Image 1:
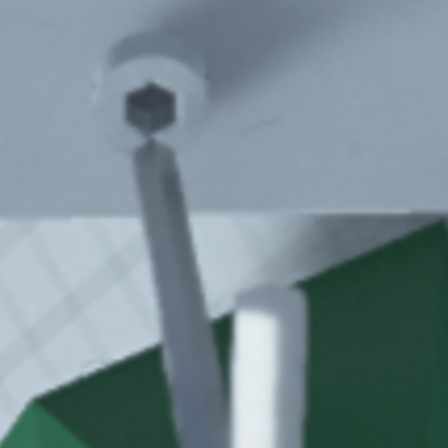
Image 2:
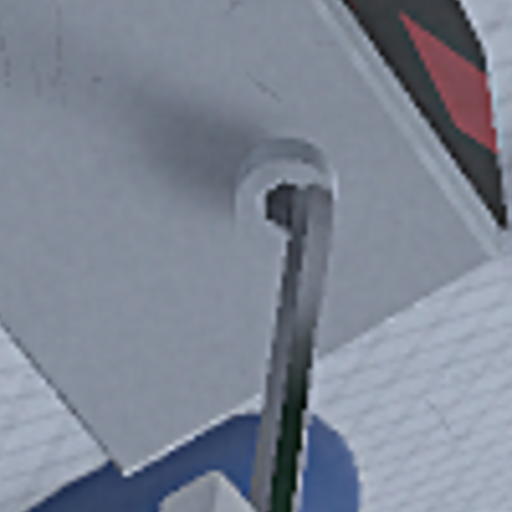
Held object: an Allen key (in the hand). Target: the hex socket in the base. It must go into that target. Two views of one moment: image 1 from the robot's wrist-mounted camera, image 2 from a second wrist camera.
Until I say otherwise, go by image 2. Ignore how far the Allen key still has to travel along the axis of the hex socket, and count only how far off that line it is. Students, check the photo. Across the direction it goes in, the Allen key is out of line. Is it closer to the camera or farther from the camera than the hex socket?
Closer

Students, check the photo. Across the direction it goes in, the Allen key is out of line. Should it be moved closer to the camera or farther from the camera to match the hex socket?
Farther

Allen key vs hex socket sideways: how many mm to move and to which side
3 mm, left

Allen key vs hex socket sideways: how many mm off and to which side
3 mm, right

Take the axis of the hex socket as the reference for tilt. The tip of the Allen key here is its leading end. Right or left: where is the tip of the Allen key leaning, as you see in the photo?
right
